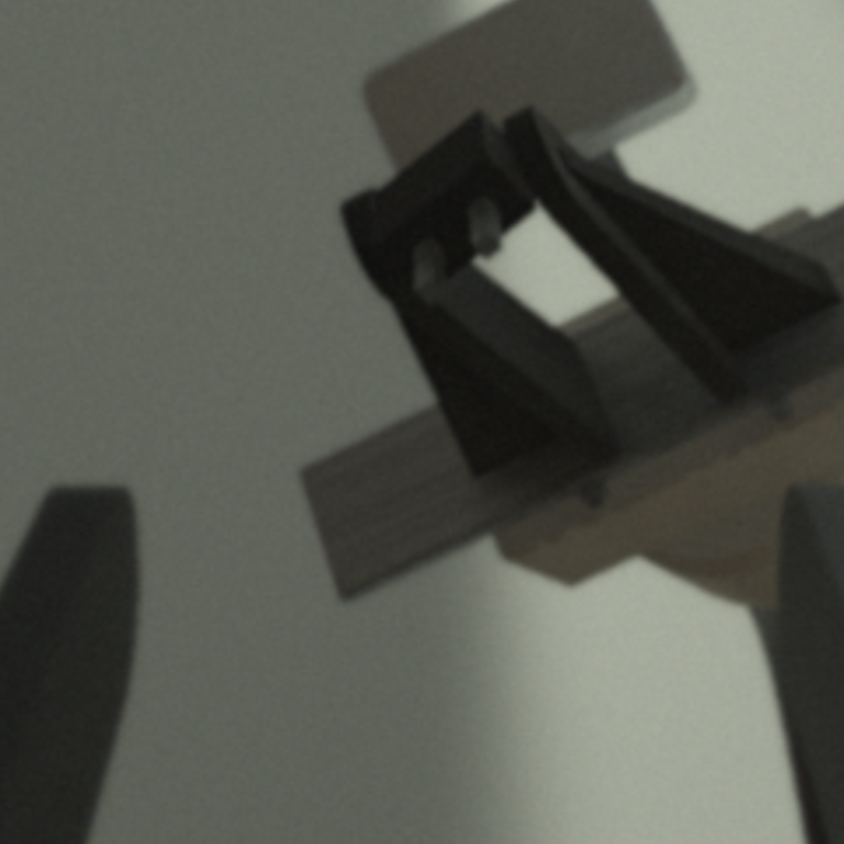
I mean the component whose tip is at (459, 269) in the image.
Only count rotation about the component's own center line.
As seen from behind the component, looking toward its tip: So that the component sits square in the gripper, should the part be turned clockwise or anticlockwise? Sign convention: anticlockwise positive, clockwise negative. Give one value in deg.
11
